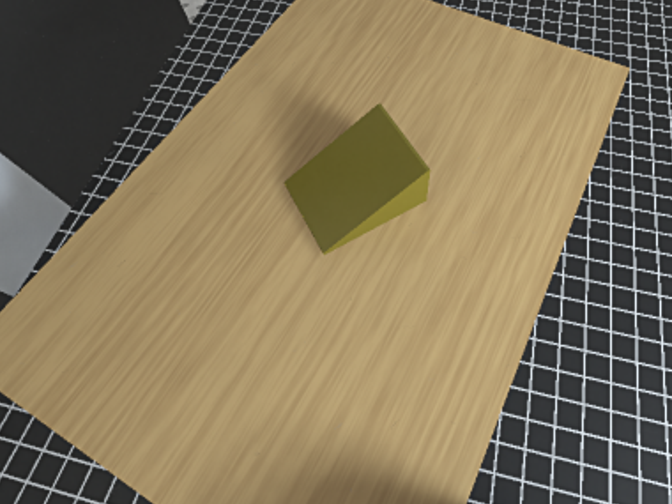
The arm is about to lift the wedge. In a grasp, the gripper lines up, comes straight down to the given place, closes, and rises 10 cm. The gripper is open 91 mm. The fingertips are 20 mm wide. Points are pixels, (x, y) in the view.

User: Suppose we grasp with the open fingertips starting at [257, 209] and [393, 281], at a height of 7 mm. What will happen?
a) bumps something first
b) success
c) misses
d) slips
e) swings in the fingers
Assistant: d
